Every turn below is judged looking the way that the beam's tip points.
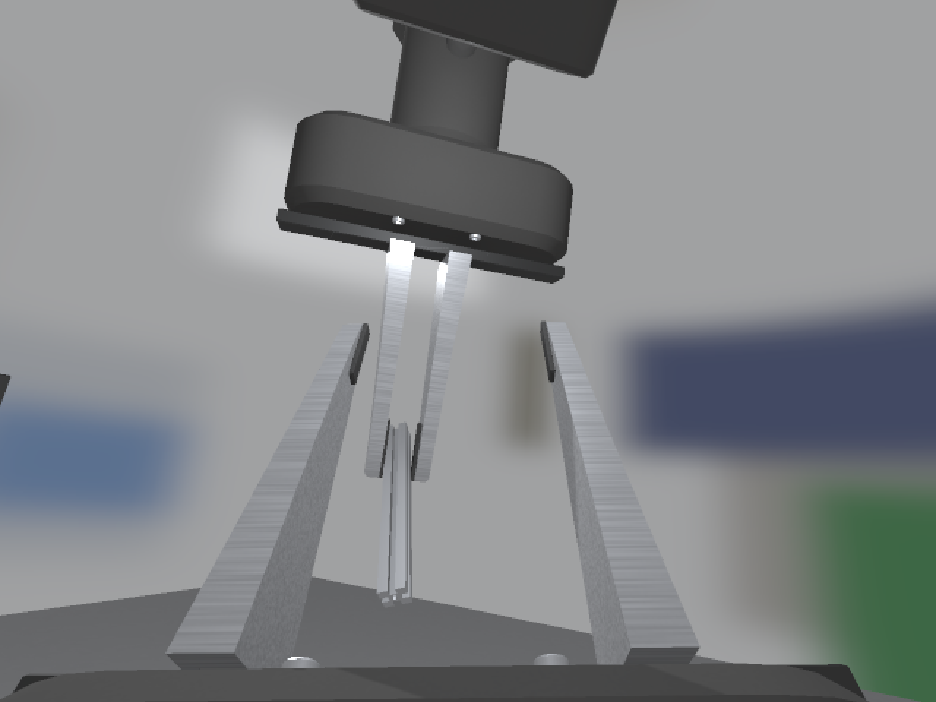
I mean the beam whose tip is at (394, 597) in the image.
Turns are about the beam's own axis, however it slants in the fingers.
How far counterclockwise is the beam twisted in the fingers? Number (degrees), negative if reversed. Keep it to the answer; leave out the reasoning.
-25
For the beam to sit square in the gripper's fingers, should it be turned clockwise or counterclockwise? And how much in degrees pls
counterclockwise, 25°
